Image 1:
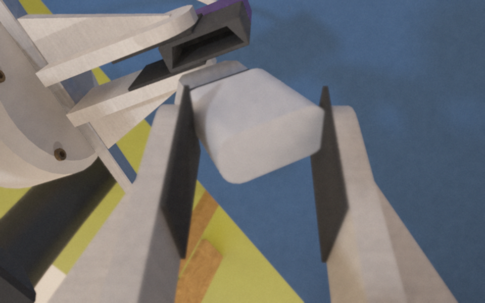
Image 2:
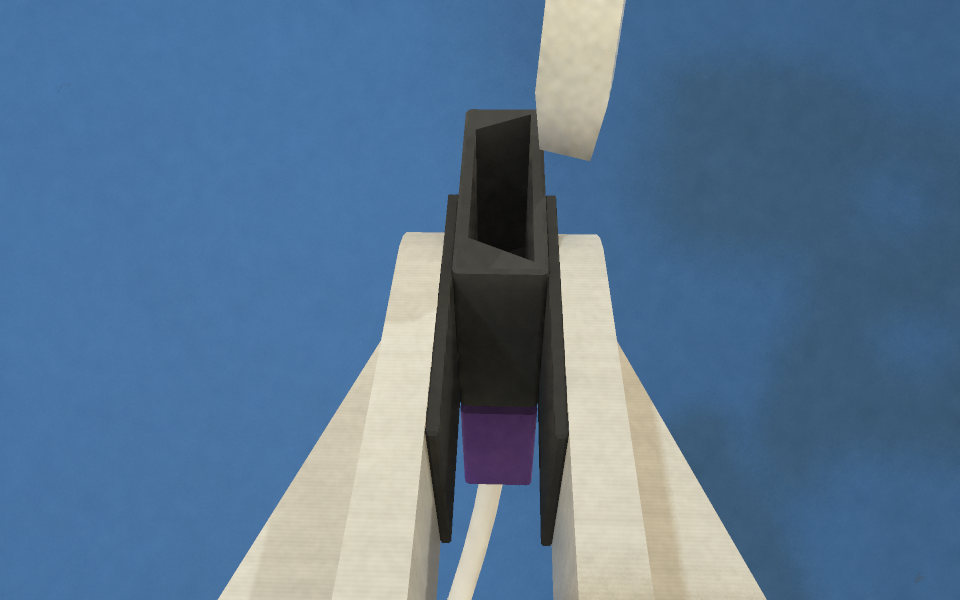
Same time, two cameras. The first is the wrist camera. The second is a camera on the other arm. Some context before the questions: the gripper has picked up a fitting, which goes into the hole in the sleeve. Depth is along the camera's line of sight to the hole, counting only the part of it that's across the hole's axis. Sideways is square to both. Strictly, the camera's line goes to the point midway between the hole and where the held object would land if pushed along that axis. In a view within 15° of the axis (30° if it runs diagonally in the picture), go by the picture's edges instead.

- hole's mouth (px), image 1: (203, 46)
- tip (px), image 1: (205, 74)
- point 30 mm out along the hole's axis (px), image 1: (188, 82)
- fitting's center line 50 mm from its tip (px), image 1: (272, 141)
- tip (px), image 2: (571, 139)
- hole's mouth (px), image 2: (502, 179)
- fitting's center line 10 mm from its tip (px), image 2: (584, 39)
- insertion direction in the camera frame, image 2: [0.01, 0.68, 0.74]
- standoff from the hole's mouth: 6.6 mm
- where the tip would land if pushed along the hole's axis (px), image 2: (566, 188)
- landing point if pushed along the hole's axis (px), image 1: (208, 67)

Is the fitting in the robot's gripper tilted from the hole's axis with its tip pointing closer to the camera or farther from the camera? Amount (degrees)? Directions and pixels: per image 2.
closer, 24°

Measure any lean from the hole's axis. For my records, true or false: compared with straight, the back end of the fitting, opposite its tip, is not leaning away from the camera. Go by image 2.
False

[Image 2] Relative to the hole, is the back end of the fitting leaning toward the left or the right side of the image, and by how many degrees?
Toward the right side, 4 degrees

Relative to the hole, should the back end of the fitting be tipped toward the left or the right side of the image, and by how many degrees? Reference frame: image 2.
Toward the left side, 4 degrees

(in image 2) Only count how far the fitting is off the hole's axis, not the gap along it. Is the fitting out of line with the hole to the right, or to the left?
right

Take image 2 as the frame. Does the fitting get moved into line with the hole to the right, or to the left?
left

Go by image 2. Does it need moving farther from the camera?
Yes.

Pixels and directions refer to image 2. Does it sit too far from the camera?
No.

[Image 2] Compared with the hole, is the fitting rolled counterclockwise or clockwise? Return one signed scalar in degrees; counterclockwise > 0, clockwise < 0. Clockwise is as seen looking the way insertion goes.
-10
